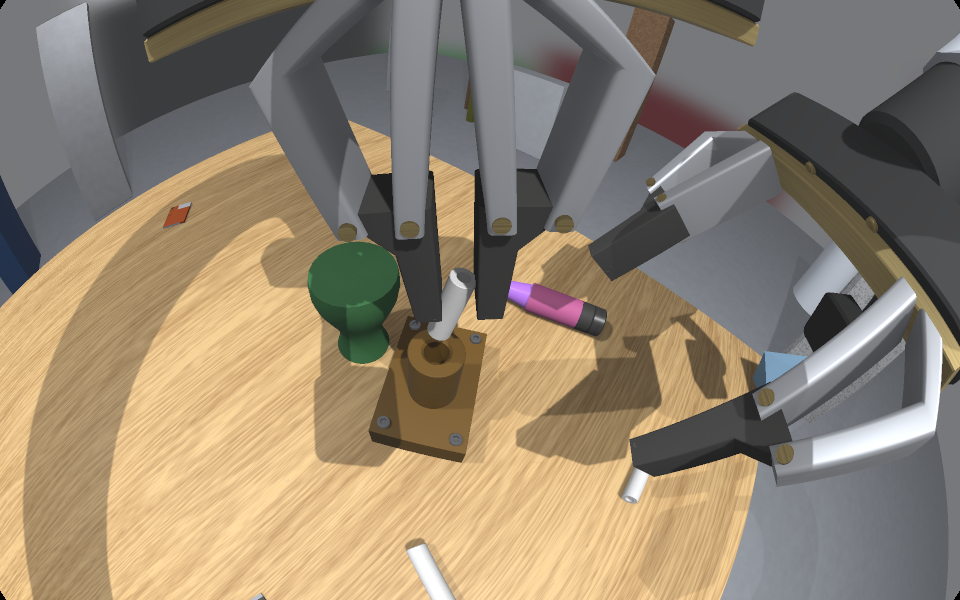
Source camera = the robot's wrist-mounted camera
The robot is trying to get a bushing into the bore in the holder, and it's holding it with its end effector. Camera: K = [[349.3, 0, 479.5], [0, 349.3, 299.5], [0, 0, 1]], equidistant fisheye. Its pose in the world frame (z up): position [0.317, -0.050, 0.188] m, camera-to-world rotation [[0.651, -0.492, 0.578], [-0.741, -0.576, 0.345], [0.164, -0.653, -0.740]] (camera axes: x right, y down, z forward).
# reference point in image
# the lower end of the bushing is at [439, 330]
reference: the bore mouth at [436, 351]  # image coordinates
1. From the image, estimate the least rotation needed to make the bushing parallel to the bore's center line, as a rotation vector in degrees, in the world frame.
[-8, -8, 0]
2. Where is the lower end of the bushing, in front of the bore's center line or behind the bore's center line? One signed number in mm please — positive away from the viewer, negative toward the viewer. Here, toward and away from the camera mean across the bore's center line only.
+1
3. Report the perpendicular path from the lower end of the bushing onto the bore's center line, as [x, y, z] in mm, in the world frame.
[-1.0, -1.0, 0.0]
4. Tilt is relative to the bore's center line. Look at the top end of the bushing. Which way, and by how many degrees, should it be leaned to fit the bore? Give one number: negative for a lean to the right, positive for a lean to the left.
+11°
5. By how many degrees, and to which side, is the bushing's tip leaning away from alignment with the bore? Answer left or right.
11 degrees, left
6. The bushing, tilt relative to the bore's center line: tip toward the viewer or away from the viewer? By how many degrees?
1° toward
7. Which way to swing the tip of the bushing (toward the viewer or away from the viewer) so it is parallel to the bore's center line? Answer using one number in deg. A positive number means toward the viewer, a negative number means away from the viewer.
-1
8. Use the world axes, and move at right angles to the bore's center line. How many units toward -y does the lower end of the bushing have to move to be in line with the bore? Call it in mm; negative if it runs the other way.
+1
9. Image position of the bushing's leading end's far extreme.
[440, 320]
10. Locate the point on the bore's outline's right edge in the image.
[450, 352]
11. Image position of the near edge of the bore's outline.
[435, 362]
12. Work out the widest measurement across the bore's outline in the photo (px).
27
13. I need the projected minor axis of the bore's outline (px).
22
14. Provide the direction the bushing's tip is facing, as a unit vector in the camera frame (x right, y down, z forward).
[-0.35, 0.63, 0.69]
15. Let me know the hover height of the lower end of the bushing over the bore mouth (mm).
12
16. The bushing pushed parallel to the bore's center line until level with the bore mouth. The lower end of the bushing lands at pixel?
[437, 348]
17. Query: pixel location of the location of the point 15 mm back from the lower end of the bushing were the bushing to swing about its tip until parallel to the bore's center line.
[442, 304]
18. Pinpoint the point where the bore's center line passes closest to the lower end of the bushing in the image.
[439, 333]
